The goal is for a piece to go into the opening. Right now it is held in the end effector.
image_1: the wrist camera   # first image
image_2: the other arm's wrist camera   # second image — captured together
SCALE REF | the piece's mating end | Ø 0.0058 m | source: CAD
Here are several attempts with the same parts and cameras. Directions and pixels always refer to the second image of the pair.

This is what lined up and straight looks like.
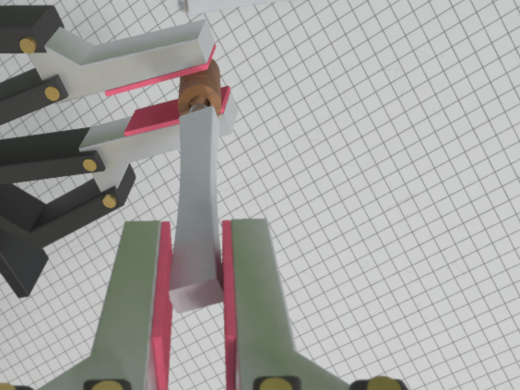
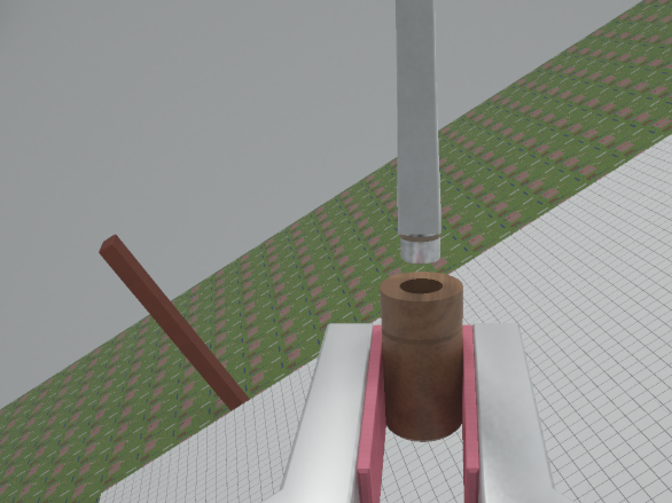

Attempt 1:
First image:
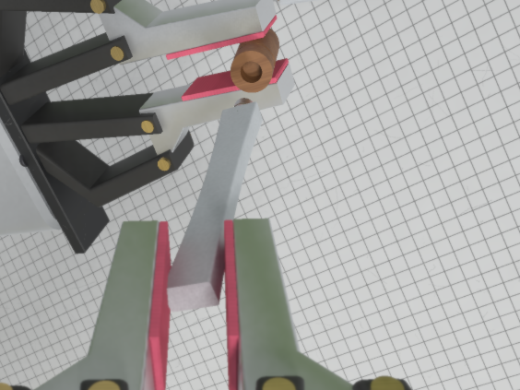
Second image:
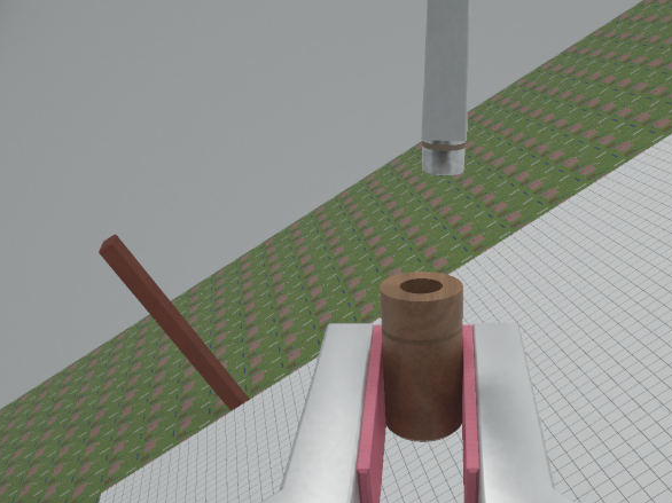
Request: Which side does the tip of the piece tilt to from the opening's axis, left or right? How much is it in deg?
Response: left, 2 deg

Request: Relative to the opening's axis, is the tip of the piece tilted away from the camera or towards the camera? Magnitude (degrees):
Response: away, 1 deg

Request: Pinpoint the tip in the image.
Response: (442, 170)

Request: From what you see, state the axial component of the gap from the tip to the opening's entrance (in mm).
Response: 17.1 mm
